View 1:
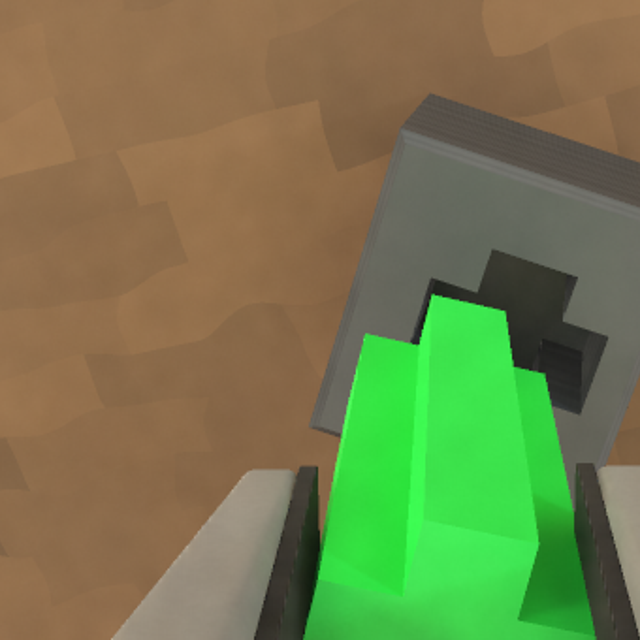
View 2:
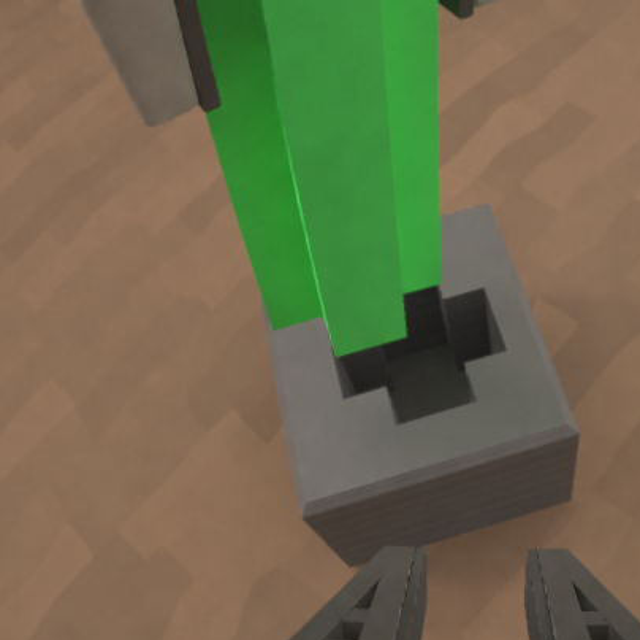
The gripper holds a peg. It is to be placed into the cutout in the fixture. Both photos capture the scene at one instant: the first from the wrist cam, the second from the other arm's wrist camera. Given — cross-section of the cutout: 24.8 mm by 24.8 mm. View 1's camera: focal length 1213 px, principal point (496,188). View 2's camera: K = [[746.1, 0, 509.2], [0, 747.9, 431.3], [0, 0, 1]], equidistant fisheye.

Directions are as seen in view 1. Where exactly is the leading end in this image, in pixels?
(446,387)

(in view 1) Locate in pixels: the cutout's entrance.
(506,346)

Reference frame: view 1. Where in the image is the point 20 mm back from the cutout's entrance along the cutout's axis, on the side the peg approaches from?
(493,408)

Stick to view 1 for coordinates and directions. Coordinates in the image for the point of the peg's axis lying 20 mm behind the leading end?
(446,462)

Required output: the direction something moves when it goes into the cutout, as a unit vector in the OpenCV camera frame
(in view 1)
[0.08, -0.23, 0.97]

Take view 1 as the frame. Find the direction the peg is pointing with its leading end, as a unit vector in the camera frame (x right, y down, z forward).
[-0.04, -0.22, 0.97]

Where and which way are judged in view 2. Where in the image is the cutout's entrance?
(415,341)

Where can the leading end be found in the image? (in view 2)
(349,280)

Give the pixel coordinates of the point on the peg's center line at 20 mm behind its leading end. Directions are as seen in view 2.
(329,161)

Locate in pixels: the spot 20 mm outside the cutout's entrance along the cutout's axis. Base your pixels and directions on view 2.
(392,260)

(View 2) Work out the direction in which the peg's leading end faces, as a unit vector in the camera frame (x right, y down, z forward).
[-0.06, 0.48, 0.88]

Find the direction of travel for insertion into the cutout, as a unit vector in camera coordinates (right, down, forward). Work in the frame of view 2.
[0.04, 0.41, 0.91]

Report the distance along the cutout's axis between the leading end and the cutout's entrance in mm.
19 mm

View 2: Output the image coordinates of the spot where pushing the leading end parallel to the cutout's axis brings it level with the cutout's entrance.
(376,353)

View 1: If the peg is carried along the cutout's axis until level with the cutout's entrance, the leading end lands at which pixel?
(463,333)

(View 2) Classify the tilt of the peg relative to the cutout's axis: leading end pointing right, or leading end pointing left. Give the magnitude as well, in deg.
left, 7°

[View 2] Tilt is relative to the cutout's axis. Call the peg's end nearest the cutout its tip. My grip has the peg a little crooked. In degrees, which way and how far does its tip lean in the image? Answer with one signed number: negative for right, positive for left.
7°

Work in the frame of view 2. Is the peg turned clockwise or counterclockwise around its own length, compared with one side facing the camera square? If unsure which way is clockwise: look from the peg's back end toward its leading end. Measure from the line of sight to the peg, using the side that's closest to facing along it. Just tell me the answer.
counterclockwise

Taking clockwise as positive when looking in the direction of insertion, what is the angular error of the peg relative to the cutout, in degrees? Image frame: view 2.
-4°

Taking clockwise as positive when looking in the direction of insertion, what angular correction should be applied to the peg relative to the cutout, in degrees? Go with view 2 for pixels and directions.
4°

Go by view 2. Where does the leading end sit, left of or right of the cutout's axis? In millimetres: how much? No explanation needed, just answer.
left, 6 mm

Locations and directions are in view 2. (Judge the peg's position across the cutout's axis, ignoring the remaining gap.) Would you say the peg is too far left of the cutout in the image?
Yes

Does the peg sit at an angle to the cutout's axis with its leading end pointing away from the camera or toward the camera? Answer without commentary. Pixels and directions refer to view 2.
toward

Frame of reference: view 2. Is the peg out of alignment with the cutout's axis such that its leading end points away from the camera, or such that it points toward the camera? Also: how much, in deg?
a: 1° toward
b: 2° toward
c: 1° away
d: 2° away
b

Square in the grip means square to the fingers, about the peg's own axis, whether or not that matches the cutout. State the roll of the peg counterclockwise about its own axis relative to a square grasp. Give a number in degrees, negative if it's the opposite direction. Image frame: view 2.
-14
